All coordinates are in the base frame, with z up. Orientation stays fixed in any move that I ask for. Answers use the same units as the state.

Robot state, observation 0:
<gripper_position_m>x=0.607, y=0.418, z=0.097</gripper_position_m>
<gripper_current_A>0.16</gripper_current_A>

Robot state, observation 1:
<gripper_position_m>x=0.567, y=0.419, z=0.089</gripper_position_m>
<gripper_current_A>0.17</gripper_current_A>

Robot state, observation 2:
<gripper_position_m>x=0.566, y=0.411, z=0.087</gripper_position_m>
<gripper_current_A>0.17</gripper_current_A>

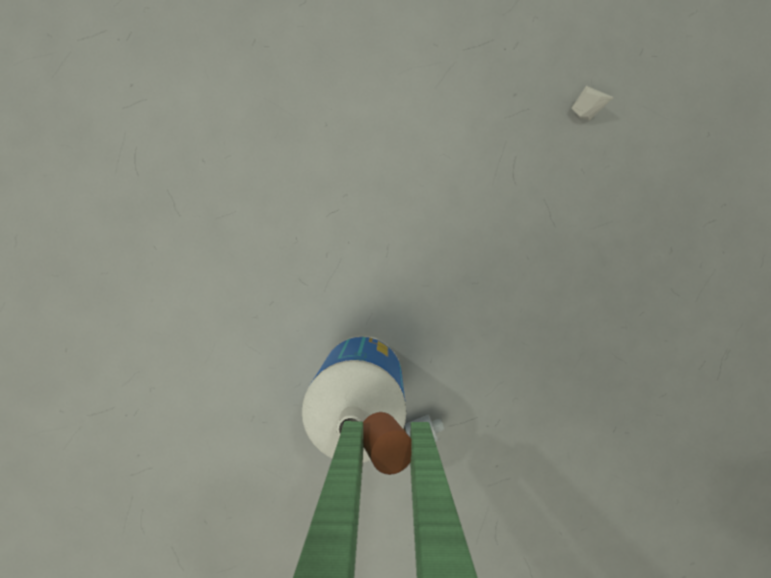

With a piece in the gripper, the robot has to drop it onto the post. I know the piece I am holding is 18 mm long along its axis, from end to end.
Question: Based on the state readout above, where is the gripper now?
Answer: x=0.566, y=0.411, z=0.087

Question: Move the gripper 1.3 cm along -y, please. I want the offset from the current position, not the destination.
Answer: x=0.000, y=-0.013, z=0.000
